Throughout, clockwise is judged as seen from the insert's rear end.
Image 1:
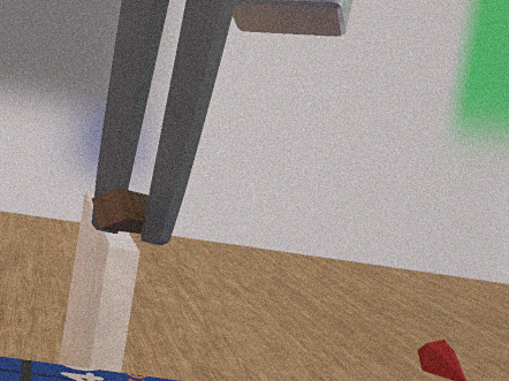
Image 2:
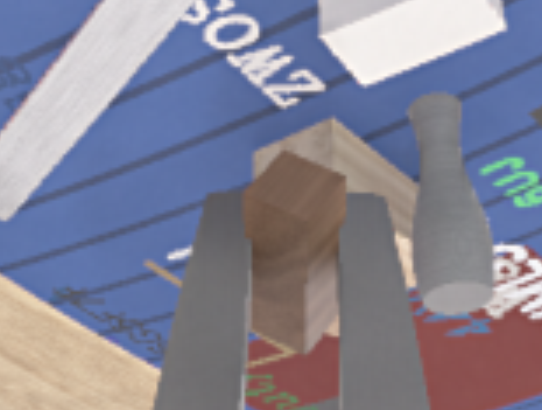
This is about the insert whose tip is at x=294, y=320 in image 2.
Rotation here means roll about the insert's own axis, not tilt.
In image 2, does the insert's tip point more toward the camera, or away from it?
away
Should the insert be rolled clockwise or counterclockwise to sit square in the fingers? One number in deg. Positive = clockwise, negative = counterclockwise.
-31
